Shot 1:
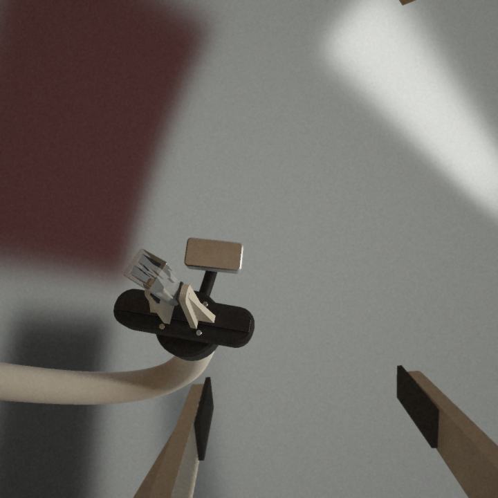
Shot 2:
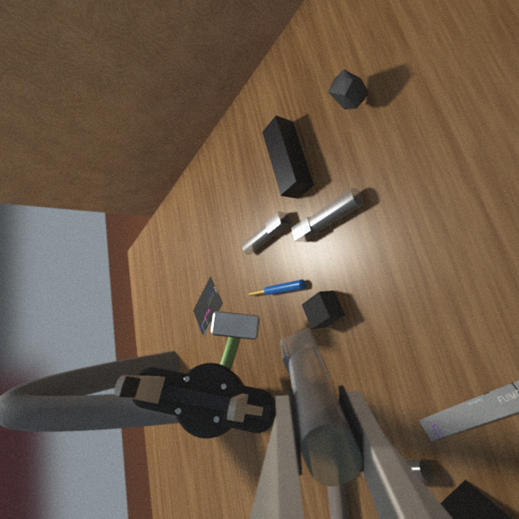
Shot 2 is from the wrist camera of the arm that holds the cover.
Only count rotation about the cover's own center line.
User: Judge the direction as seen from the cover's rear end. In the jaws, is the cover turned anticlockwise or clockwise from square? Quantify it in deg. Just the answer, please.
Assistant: anticlockwise, 19.0°
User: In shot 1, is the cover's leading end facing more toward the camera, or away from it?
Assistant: toward
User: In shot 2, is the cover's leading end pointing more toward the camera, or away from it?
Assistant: away
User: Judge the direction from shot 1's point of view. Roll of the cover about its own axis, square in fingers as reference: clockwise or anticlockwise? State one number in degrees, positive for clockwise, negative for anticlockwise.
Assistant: 19.0
